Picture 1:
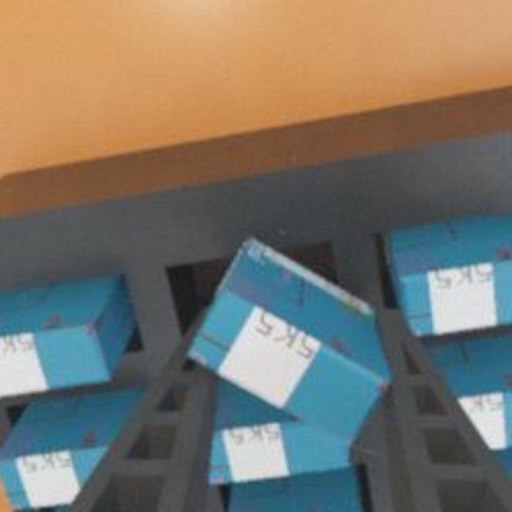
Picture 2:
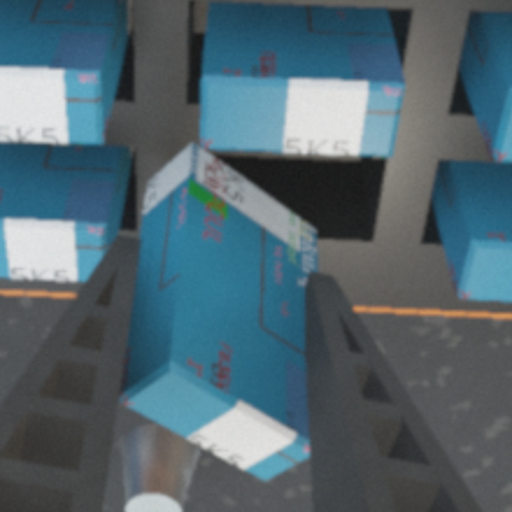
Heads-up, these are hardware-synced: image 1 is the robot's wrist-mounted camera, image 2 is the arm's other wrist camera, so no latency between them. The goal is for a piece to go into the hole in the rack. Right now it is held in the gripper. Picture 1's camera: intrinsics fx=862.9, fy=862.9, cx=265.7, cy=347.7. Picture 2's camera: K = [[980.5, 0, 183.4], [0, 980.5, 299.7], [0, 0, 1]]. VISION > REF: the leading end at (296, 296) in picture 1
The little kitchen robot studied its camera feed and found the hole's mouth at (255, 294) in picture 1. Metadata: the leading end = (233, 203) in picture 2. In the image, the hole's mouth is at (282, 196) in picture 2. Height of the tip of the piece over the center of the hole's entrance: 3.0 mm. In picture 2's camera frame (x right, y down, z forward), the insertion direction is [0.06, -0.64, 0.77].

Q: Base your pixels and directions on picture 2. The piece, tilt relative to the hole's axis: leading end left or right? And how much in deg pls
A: 1.4° right
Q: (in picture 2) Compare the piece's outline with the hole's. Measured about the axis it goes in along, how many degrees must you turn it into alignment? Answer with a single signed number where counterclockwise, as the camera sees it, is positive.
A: +39.5 degrees
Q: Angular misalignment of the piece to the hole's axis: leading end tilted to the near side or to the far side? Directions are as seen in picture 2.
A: Near side
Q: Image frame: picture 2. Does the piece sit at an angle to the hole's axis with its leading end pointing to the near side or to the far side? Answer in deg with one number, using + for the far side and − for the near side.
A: -7.6
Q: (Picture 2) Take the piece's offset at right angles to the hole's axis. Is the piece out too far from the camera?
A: No
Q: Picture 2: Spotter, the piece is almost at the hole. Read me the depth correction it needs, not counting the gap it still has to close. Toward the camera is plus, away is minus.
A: -1 mm
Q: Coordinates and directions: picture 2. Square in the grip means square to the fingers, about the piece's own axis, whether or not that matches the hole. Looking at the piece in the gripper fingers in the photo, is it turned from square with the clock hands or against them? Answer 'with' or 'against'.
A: with
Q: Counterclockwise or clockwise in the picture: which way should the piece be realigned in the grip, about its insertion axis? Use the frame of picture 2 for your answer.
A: counterclockwise
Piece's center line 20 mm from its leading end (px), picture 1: (292, 328)
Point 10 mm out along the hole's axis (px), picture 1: (251, 316)
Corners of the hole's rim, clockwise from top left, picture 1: (164, 266), (331, 240), (344, 321), (183, 345)
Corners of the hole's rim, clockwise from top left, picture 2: (185, 148), (388, 157), (373, 242), (183, 233)
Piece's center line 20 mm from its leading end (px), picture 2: (227, 305)
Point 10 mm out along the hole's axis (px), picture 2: (283, 236)
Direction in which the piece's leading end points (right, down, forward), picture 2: [0.07, -0.73, 0.67]
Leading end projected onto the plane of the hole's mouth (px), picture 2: (233, 192)
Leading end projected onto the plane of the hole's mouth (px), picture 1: (296, 290)
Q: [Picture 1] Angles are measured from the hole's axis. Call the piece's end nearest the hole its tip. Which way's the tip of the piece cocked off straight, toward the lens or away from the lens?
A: Away
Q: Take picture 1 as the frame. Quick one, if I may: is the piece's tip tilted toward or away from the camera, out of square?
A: Away
